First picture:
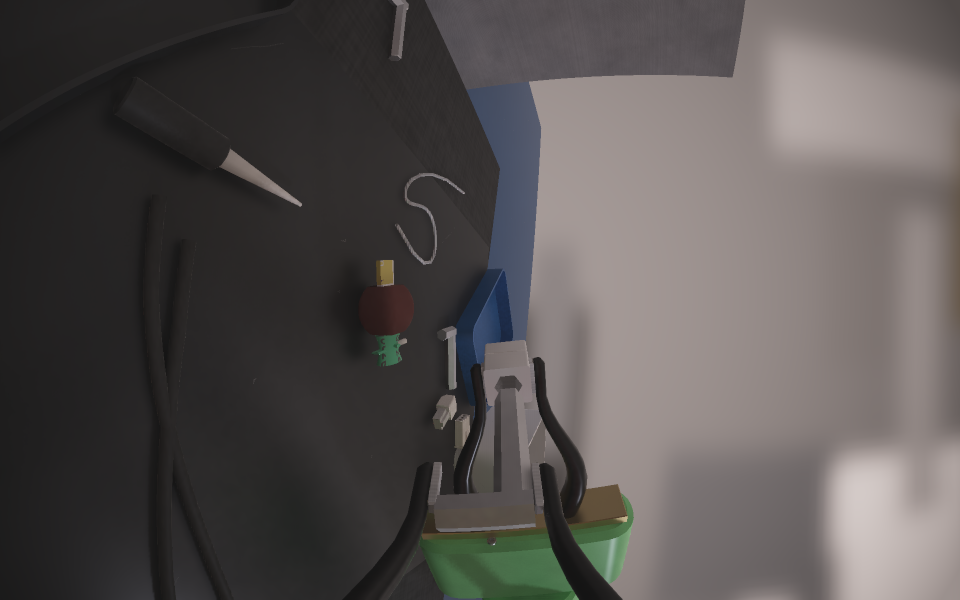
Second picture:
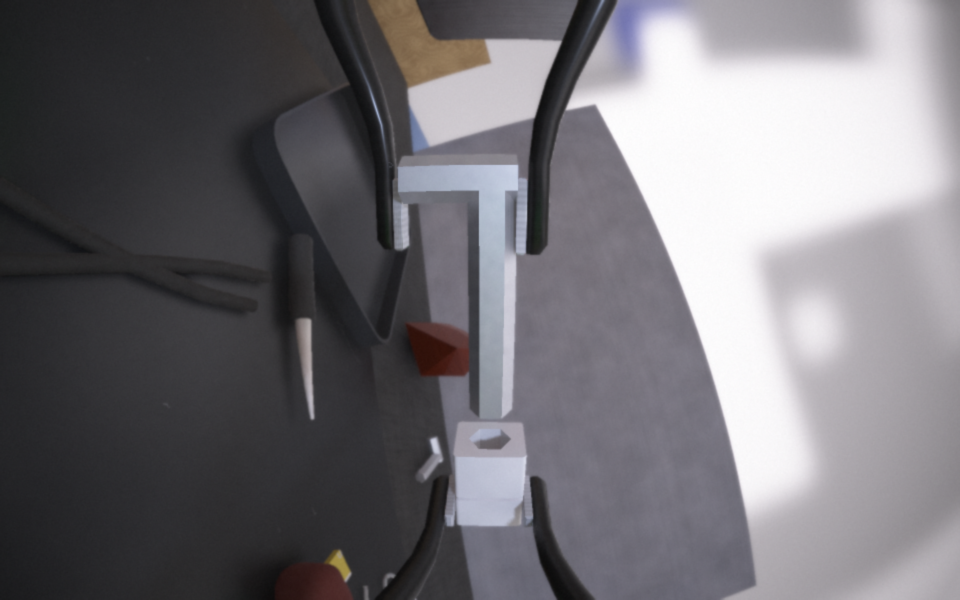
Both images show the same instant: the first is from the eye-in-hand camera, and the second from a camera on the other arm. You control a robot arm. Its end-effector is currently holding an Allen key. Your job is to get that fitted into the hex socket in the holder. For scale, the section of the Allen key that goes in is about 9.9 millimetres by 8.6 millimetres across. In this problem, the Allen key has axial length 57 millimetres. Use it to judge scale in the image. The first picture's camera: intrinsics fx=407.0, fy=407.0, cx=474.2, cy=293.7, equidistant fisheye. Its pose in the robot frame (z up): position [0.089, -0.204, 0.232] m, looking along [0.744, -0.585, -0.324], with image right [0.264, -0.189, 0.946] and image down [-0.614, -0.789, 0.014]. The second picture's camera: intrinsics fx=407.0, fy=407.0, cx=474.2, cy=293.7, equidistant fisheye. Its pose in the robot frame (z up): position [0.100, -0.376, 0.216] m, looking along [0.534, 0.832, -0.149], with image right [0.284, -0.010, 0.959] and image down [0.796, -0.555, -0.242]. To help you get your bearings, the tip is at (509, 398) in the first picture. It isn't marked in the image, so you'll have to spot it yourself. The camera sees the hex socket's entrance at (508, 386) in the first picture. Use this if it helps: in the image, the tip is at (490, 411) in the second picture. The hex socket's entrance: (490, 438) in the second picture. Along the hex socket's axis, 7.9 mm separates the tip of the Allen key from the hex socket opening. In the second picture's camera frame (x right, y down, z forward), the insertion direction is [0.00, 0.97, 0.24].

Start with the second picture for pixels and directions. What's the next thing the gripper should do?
It's lined up and straight, so push it straight in.
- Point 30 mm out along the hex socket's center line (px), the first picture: (510, 436)
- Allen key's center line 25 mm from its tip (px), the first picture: (511, 442)
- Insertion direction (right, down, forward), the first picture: [0.05, -0.30, 0.95]
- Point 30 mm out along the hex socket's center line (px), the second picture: (491, 321)
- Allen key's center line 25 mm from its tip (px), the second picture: (491, 308)
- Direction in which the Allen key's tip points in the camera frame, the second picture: [0.00, 0.97, 0.25]
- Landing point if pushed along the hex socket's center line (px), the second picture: (490, 438)
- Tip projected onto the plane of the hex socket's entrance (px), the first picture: (508, 386)
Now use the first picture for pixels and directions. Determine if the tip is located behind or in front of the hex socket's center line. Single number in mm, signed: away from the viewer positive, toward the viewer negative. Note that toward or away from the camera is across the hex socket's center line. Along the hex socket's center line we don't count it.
0.0
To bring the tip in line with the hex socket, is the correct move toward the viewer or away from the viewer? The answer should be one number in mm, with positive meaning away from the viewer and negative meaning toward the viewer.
0.0
